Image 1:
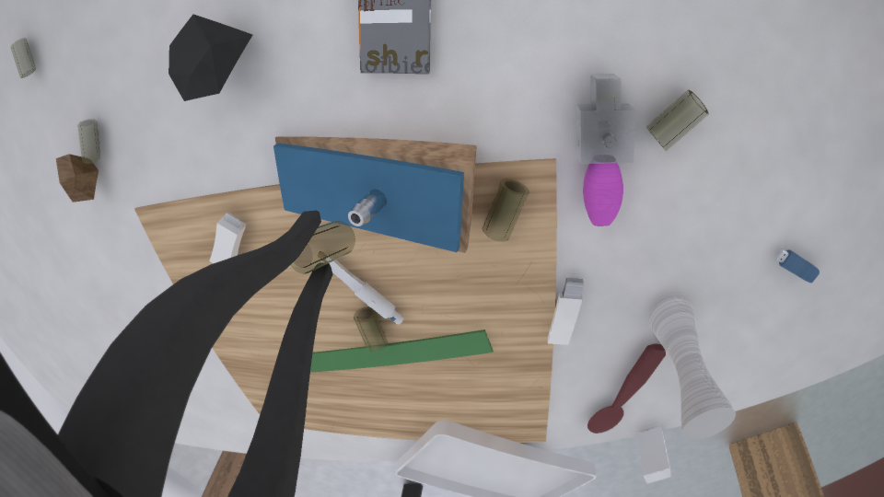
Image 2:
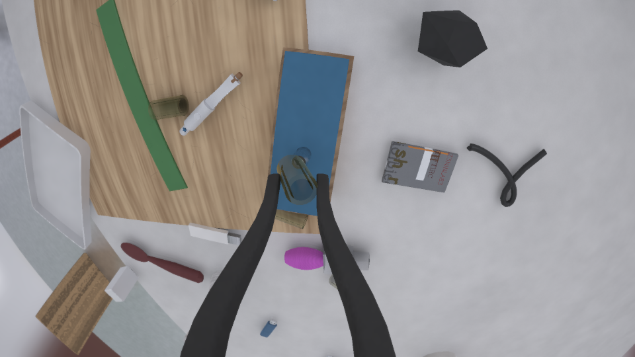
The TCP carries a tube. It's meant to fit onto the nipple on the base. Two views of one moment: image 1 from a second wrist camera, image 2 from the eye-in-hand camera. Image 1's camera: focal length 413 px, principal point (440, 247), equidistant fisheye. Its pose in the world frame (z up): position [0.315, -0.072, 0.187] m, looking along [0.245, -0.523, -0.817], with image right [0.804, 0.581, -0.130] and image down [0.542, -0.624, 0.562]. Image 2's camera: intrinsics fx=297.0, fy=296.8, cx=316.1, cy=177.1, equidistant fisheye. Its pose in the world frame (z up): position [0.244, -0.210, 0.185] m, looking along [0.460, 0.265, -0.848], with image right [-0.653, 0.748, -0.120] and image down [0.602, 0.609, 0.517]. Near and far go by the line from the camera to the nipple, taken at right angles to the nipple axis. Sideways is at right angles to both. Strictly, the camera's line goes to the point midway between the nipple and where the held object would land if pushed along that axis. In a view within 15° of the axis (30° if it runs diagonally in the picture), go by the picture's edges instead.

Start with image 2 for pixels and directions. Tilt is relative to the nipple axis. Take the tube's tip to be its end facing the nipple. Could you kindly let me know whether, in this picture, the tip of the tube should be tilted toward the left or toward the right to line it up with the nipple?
The tip should be tilted toward the right.

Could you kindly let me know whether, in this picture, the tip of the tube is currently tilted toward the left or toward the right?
The tip is tilted toward the left.
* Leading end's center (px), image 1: (340, 238)
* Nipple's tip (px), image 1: (355, 218)
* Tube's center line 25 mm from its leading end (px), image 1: (305, 251)
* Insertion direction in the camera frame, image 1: [0.37, -0.52, 0.77]
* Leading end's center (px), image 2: (290, 167)
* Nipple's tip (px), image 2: (298, 162)
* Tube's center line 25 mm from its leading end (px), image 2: (300, 187)
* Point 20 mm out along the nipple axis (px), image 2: (292, 172)
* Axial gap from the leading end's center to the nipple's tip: 13.0 mm
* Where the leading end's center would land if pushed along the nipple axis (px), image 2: (294, 161)
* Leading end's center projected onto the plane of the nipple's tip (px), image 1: (356, 223)

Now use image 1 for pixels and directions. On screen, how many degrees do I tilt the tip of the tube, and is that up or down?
12°, up
